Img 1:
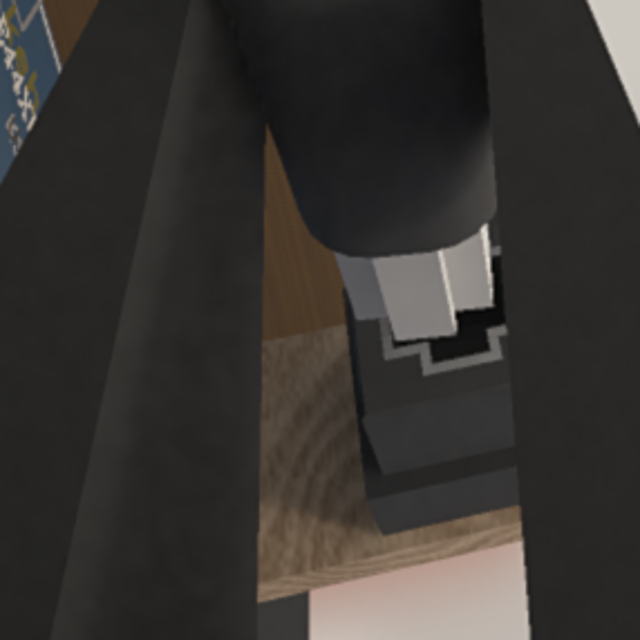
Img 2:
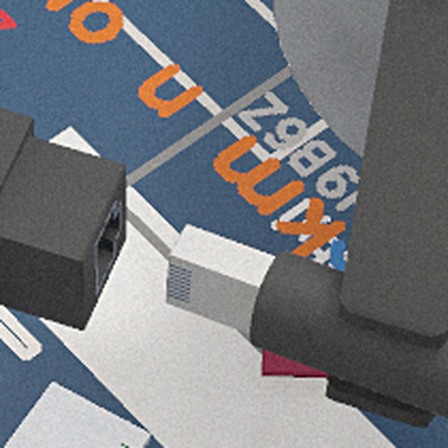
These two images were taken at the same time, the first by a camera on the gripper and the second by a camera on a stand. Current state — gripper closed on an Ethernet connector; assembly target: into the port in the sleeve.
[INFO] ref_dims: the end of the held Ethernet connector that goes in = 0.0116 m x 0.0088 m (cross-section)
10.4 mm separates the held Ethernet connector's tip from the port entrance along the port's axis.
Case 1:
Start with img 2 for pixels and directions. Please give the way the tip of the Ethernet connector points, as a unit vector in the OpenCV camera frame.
[-0.90, -0.36, 0.24]
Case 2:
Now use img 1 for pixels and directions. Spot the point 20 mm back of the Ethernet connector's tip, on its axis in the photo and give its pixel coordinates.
x=393, y=148
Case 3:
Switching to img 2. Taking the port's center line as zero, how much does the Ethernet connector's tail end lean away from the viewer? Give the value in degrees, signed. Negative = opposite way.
-1.3
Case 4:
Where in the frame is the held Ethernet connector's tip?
x=175, y=263
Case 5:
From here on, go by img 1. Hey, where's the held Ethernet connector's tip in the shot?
x=424, y=279
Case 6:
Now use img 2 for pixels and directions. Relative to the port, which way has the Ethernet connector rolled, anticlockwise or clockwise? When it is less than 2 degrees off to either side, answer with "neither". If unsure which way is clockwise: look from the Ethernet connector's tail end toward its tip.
Clockwise
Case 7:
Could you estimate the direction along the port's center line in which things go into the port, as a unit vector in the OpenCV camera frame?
[-0.93, -0.31, 0.22]
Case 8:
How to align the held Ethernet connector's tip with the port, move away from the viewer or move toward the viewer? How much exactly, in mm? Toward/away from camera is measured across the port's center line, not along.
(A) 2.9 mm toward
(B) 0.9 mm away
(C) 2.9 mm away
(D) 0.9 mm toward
A
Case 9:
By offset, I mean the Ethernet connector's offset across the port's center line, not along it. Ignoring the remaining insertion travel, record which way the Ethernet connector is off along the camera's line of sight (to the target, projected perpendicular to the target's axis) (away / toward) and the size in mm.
Away, 2.9 mm
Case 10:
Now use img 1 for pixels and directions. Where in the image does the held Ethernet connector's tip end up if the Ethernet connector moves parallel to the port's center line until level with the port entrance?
x=435, y=328
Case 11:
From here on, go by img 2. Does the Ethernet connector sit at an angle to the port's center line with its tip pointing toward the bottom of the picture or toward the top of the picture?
Up
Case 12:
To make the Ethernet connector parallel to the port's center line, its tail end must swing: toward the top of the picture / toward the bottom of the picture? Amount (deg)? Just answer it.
3.1 degrees up
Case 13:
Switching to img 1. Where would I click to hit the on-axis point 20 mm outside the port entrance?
x=431, y=196
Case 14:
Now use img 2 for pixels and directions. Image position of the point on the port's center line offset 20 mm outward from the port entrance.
x=229, y=287
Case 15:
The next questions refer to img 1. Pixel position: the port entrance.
x=451, y=300
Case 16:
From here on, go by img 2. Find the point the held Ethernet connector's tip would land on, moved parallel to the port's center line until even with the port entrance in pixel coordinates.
x=111, y=243
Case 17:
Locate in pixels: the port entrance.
x=105, y=249
